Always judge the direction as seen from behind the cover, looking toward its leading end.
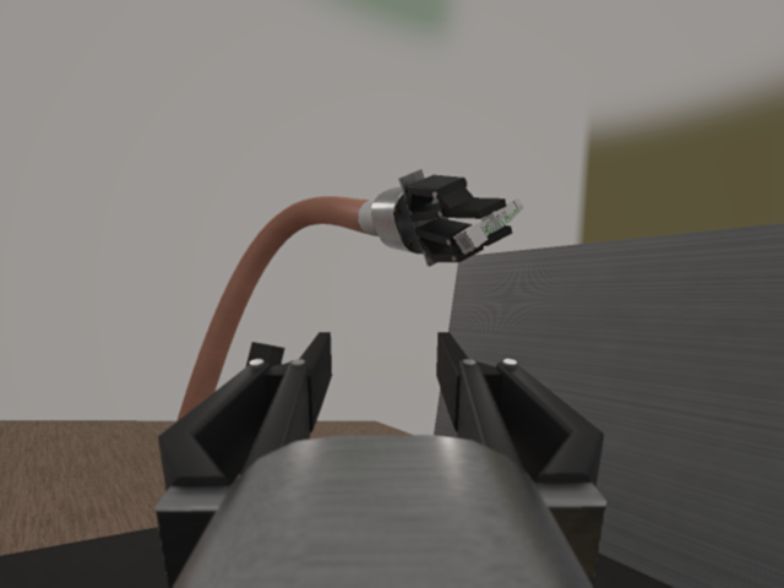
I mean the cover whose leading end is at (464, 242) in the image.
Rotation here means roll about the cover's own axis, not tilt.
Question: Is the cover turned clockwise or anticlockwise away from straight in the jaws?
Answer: clockwise
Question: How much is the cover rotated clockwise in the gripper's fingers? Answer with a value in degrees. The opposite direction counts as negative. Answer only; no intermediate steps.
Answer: +22
